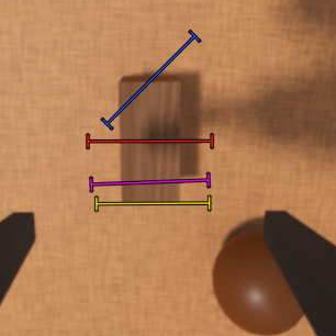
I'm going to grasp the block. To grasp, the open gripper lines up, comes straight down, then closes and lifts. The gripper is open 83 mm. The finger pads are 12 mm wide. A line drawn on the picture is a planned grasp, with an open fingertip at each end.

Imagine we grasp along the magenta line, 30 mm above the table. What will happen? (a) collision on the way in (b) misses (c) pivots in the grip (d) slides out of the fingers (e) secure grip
e
